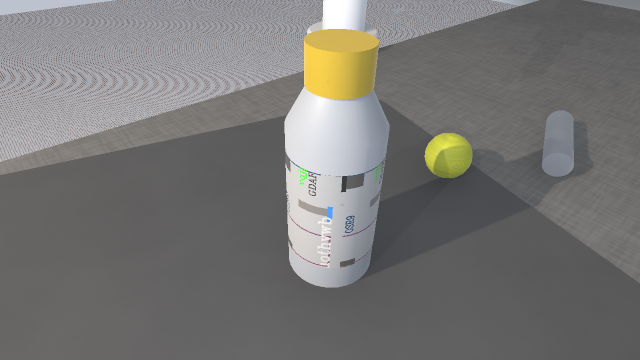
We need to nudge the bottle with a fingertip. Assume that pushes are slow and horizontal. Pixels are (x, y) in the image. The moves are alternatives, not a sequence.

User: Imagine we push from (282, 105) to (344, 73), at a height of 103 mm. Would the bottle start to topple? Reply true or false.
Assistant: true

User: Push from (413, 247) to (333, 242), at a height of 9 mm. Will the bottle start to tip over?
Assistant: No

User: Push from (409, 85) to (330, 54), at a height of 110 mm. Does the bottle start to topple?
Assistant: Yes.

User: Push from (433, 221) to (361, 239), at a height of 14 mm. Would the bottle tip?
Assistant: No
